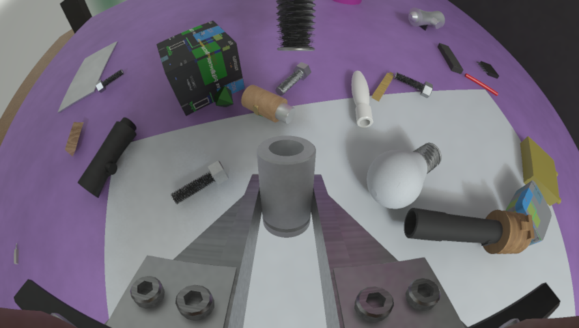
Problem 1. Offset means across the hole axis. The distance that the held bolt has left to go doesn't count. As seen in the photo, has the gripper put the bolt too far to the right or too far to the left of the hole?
It has put it too far to the right.
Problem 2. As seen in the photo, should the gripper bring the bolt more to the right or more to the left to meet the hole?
It should bring it more to the left.
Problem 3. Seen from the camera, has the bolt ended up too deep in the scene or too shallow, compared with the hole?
Too shallow
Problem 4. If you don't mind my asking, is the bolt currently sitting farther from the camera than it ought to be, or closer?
closer
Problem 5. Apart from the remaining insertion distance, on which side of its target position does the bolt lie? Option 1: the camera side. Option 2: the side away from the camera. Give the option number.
1
